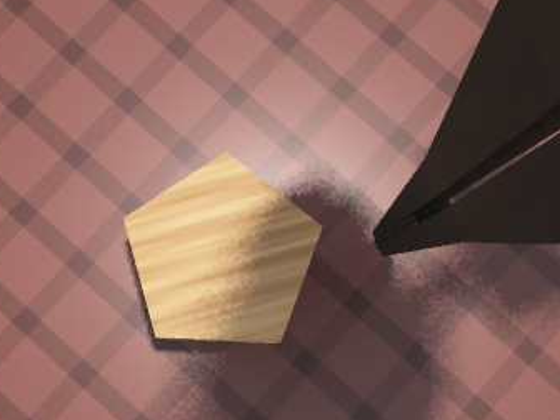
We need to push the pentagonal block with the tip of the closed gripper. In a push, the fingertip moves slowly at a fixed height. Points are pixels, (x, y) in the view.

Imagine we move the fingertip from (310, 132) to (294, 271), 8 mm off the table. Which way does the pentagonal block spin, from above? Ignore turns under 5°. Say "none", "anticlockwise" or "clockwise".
clockwise
